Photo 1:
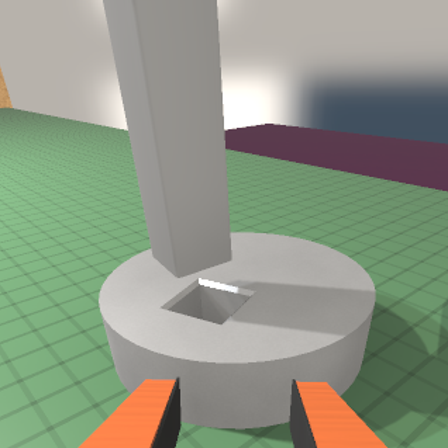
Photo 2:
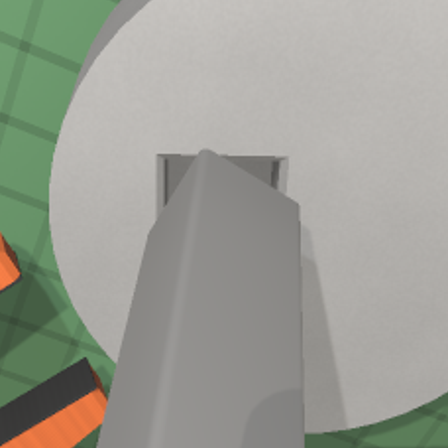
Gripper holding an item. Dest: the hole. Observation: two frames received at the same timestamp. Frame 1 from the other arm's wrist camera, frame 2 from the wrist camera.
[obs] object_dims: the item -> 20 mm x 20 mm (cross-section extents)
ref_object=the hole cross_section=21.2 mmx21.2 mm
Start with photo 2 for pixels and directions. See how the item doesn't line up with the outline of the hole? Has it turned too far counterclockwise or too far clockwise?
clockwise
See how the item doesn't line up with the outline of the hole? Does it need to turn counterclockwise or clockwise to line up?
counterclockwise
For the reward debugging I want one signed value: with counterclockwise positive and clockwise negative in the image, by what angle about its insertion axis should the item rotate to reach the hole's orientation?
29°
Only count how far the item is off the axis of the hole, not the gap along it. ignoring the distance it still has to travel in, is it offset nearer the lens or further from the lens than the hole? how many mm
nearer the lens, 6 mm
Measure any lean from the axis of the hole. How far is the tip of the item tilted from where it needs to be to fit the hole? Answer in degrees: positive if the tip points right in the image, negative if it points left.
+3°
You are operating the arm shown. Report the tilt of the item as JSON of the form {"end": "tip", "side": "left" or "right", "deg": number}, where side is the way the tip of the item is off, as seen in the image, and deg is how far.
{"end": "tip", "side": "right", "deg": 3}
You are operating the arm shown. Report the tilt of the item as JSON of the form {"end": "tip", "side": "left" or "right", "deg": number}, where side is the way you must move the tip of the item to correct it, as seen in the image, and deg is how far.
{"end": "tip", "side": "left", "deg": 3}
